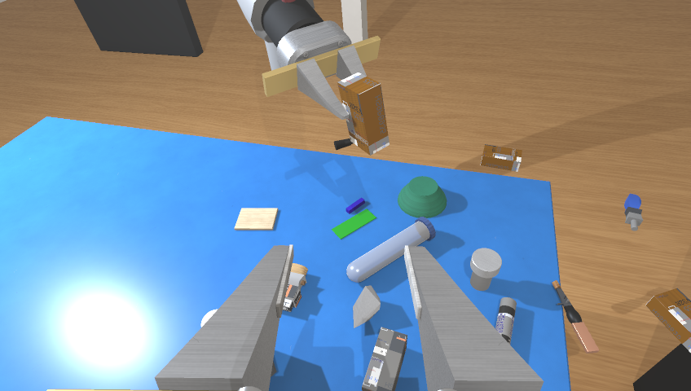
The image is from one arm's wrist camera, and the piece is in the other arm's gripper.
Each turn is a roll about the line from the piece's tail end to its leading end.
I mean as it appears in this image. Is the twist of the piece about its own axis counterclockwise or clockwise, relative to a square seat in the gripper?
counterclockwise
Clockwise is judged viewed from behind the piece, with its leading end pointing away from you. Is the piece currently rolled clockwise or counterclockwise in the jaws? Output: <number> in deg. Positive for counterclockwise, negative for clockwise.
-5
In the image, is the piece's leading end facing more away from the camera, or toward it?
toward
